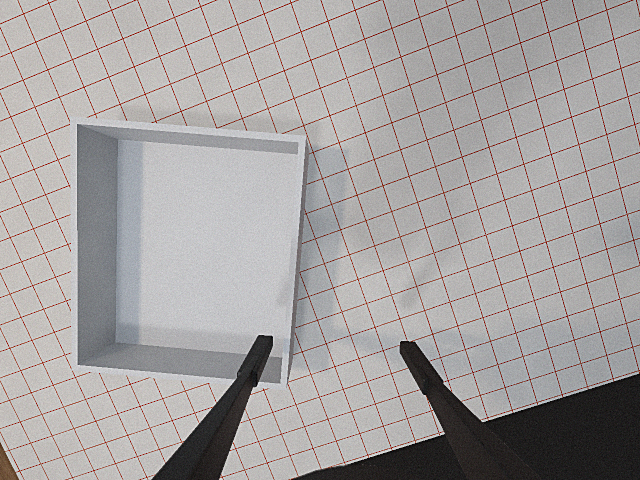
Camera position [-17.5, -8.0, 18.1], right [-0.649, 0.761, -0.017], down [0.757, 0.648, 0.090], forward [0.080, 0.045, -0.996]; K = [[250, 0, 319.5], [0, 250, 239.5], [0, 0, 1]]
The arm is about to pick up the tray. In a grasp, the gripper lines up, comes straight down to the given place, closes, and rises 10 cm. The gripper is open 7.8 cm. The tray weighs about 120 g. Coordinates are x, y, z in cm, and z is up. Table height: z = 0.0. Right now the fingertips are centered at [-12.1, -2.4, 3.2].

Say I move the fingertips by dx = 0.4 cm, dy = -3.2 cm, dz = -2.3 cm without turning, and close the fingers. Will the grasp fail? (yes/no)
no

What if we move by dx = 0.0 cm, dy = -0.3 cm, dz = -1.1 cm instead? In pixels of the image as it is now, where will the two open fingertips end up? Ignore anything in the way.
[272, 329] and [390, 334]

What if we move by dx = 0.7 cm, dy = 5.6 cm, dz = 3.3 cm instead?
[336, 453] and [494, 461]

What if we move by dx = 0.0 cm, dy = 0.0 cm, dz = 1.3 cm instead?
[268, 352] and [406, 358]

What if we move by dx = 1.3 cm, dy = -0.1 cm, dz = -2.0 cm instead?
[265, 339] and [377, 344]

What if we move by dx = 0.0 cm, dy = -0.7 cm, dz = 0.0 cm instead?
[264, 334] and [391, 340]

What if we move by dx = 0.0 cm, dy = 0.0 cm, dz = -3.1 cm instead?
[281, 321] and [387, 325]
